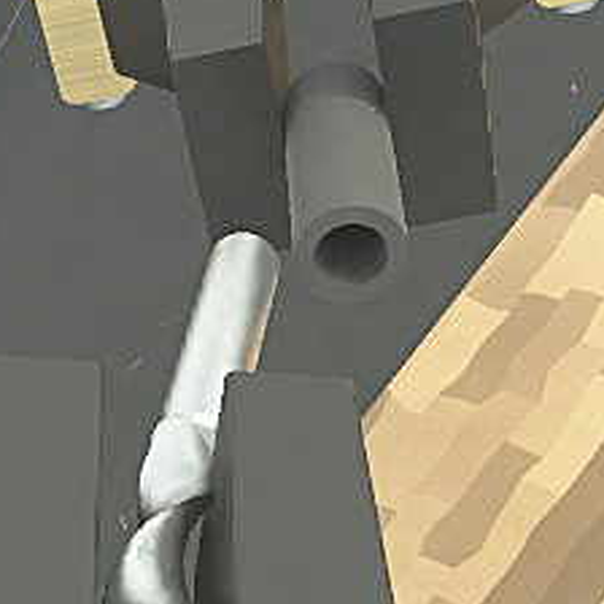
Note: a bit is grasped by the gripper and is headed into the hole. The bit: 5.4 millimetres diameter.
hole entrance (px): [351, 255]
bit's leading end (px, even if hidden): [244, 262]
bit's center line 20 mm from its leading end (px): [209, 388]
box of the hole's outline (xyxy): [314, 223, 388, 286]
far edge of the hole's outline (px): [353, 286]
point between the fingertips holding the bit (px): [151, 480]
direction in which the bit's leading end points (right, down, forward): [0.22, -0.53, 0.82]
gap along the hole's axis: 1.5 mm
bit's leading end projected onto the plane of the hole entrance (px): [244, 252]
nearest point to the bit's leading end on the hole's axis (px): [352, 265]

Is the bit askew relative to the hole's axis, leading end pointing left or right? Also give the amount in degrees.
7° right

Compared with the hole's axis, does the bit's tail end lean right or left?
left

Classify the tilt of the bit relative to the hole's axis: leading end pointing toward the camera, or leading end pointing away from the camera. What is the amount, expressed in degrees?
8° away
